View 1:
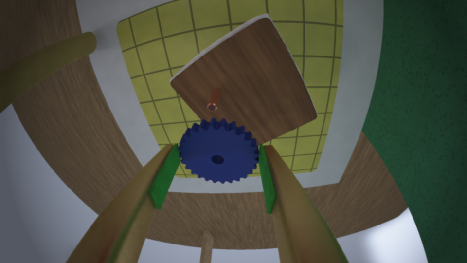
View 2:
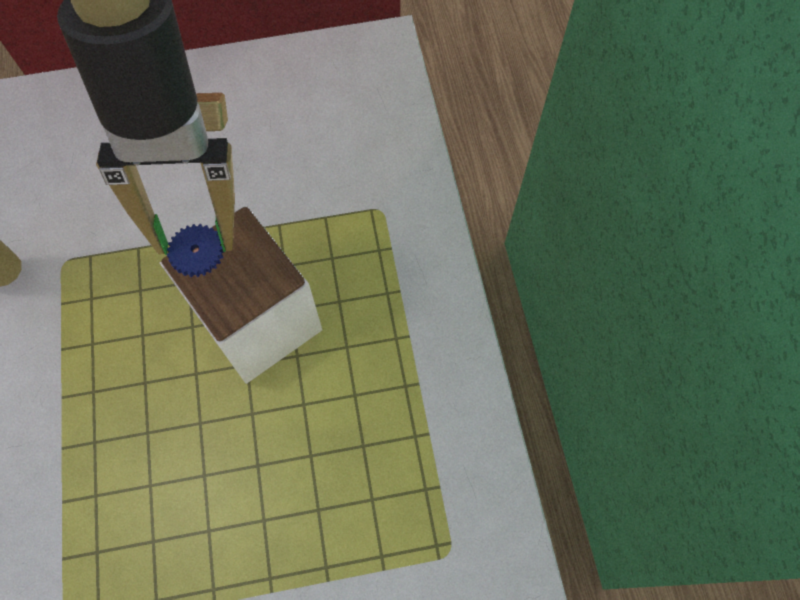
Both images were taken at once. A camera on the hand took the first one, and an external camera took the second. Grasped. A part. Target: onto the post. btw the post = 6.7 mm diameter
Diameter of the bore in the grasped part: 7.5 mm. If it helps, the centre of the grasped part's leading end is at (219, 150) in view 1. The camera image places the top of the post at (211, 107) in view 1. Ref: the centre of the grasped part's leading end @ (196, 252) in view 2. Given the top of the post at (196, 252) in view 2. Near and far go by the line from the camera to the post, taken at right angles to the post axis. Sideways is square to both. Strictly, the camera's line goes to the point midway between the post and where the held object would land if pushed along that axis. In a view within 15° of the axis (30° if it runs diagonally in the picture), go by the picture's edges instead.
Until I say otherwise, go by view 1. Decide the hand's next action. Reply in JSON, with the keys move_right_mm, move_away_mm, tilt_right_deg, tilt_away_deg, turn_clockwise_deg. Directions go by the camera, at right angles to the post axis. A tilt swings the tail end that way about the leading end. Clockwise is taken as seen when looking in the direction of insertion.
{"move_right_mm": -10.9, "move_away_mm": -11.6, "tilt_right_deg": 0, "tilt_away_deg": 0, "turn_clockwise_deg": 0}
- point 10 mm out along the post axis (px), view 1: (209, 115)
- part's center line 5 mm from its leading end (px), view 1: (218, 156)
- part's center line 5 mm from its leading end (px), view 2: (195, 249)
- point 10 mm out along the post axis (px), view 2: (193, 247)
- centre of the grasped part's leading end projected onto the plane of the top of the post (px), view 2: (204, 265)
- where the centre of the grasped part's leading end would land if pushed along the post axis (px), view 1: (223, 124)
